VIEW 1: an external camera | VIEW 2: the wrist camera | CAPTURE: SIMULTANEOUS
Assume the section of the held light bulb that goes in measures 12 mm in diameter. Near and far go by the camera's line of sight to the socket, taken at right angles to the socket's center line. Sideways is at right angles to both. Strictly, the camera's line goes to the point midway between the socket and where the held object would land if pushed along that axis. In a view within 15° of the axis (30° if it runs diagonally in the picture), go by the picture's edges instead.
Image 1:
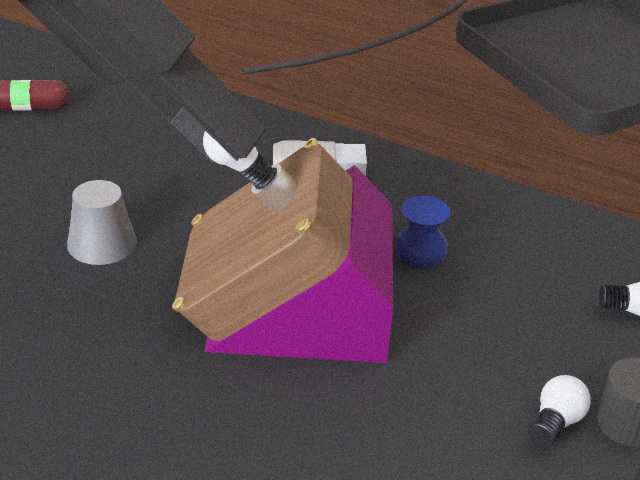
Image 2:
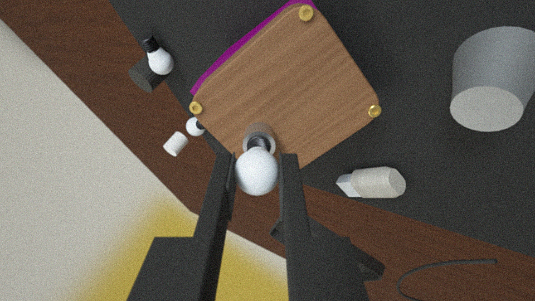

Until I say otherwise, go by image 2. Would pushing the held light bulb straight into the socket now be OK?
Yes. It's lined up and straight, so guide it straight in.
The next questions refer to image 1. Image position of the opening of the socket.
(266, 178)
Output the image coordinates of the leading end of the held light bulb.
(265, 178)
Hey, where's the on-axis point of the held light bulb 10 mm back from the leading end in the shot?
(250, 164)
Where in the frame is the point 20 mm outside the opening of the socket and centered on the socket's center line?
(235, 148)
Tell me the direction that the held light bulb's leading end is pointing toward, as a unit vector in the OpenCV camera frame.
[0.64, 0.62, 0.45]
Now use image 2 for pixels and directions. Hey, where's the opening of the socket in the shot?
(259, 146)
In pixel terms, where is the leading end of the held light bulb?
(258, 145)
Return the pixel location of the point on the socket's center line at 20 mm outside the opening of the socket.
(257, 166)
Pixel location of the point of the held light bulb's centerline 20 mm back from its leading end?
(257, 166)
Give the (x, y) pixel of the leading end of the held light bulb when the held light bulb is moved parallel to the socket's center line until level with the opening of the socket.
(258, 145)
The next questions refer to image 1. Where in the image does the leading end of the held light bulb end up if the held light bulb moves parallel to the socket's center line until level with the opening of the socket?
(266, 179)
